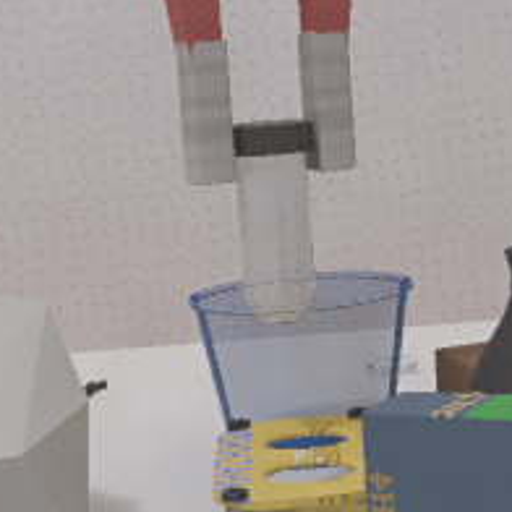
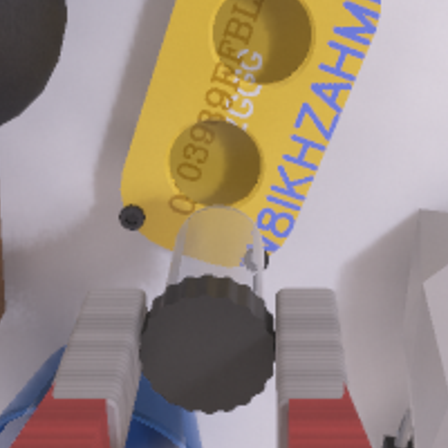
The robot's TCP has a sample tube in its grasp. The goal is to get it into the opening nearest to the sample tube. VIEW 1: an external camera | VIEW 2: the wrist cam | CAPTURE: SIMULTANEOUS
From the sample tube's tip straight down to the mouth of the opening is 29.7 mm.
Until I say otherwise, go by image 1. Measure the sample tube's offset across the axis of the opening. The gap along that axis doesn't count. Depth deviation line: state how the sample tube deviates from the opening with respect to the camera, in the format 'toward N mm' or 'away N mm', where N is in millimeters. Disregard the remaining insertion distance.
away 2.6 mm
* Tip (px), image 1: (282, 322)
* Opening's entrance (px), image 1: (307, 438)
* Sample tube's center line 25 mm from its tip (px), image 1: (275, 226)
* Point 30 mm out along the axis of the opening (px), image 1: (298, 322)
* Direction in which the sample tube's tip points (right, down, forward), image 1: [0.07, 1.00, 0.05]
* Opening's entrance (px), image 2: (214, 166)
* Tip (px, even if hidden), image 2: (221, 232)
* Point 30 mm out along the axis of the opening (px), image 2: (206, 215)
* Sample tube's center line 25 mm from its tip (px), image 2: (215, 284)
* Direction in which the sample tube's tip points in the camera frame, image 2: [0.00, -0.49, 0.87]
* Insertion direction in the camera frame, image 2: [0.00, -0.50, 0.86]
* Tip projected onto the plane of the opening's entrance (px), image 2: (227, 182)
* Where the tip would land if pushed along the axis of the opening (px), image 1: (290, 437)
